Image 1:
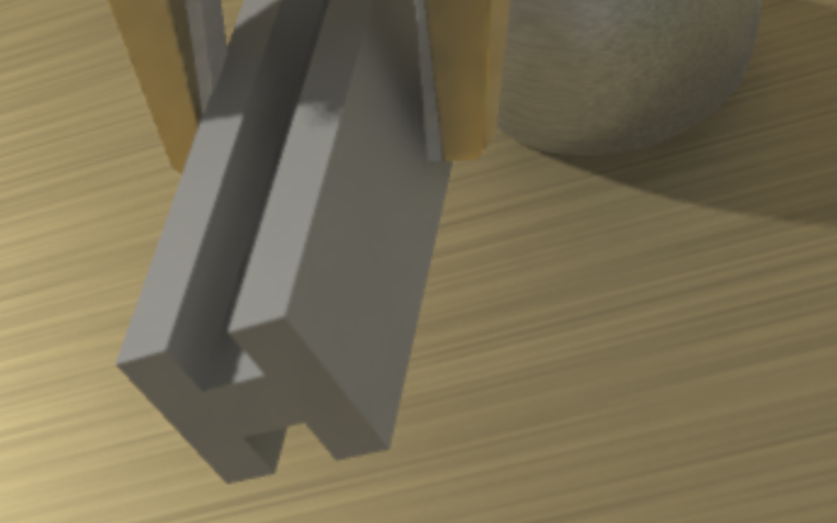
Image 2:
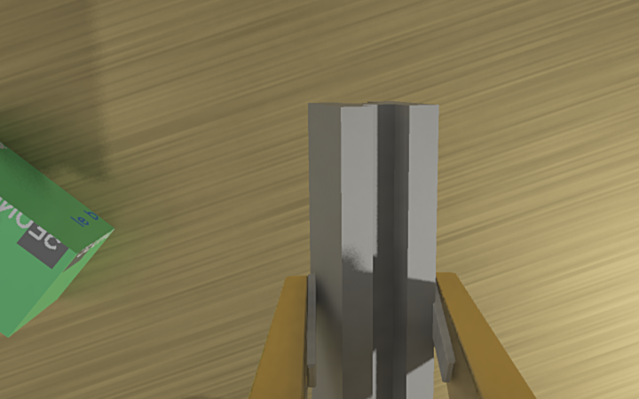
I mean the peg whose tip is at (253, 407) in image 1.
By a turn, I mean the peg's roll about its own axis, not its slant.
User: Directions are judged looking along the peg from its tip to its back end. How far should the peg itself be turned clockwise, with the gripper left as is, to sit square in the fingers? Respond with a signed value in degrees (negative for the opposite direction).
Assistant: 18.1
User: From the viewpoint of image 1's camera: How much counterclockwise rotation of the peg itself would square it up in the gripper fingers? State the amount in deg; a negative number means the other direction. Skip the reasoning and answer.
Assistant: -18.1
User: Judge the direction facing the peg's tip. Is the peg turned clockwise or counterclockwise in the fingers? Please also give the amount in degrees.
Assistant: Counterclockwise, 18.1 deg
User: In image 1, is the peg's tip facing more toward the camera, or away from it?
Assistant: Toward
